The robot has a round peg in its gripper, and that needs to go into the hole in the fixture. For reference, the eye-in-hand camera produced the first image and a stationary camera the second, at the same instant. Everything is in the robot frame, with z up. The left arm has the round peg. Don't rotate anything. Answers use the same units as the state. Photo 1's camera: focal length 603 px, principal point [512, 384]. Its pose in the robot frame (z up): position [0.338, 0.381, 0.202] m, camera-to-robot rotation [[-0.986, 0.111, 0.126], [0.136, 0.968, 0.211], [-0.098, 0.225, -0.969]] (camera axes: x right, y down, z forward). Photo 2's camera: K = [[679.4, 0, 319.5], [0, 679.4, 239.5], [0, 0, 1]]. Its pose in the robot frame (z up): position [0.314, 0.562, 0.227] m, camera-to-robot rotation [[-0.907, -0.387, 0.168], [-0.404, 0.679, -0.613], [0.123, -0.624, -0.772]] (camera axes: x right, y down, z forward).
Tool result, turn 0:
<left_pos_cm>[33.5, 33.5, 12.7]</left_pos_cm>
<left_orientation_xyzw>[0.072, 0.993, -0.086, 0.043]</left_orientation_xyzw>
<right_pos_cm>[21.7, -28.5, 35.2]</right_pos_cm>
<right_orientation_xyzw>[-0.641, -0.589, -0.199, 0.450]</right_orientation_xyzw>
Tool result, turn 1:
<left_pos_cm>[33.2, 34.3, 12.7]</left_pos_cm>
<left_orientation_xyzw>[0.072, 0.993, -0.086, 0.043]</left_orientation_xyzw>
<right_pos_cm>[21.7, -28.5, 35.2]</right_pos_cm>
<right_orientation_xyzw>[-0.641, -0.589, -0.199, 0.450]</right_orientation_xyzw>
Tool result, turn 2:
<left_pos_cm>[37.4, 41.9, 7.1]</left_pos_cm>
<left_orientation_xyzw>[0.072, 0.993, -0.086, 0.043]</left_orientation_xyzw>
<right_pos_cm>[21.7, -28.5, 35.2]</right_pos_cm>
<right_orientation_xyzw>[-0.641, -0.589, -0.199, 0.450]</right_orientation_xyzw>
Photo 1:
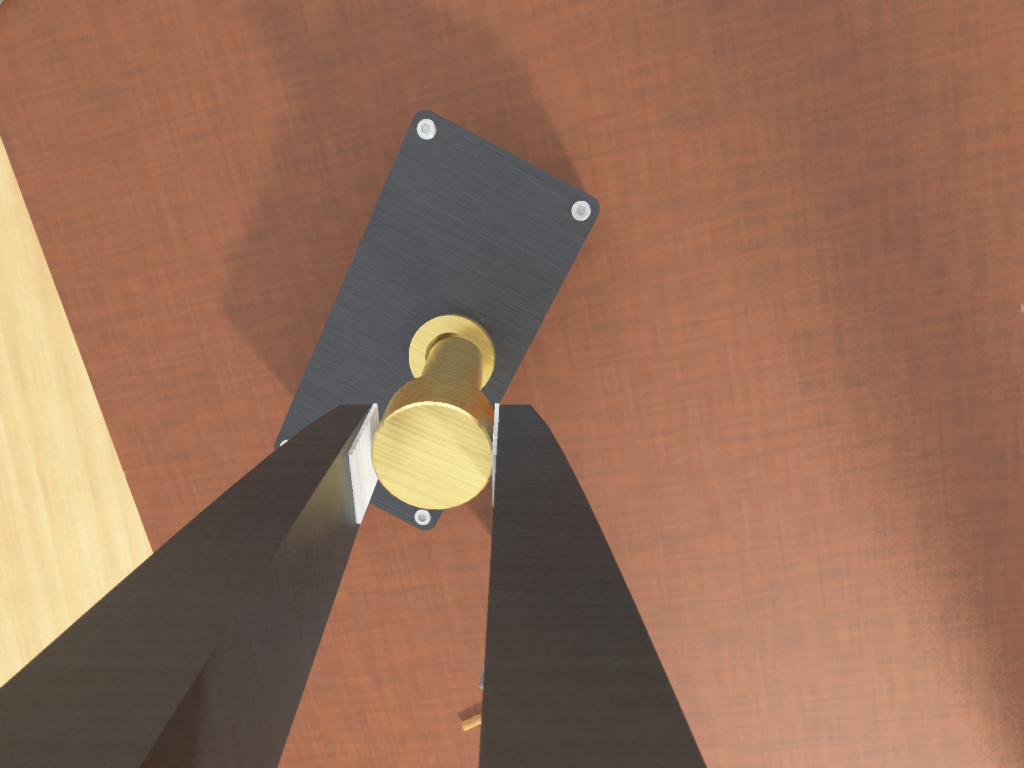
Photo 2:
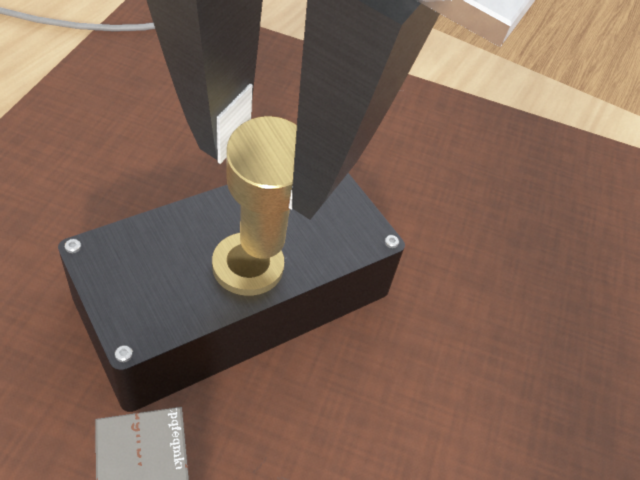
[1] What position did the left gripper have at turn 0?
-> [33.5, 33.5, 12.7]
